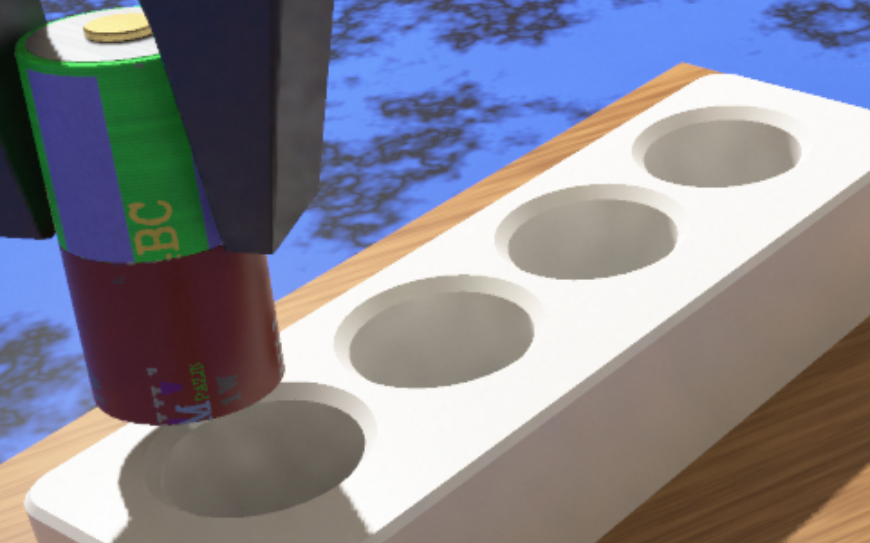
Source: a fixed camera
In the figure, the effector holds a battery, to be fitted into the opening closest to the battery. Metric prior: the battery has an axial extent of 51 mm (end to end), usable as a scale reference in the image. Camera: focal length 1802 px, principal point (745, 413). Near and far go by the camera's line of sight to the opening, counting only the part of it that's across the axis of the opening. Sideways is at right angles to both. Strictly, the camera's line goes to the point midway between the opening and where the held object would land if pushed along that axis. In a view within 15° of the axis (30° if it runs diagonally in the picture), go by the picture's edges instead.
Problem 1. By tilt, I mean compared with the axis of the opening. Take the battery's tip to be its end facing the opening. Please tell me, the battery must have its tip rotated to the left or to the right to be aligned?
To the right.
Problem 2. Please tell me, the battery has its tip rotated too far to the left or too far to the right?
Too far to the left.
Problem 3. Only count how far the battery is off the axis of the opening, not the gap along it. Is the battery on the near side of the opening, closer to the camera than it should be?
No
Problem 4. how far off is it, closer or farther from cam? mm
farther, 7.7 mm
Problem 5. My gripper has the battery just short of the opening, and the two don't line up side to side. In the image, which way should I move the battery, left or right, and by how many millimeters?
Right, 6.9 mm
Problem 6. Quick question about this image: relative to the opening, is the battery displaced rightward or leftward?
It's displaced leftward.
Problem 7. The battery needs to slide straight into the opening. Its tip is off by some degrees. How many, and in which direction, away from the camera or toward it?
5.3 degrees, toward the camera.
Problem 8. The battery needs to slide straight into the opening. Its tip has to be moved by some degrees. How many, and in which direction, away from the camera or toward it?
5.3 degrees, away from the camera.
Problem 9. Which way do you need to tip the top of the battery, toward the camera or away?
toward
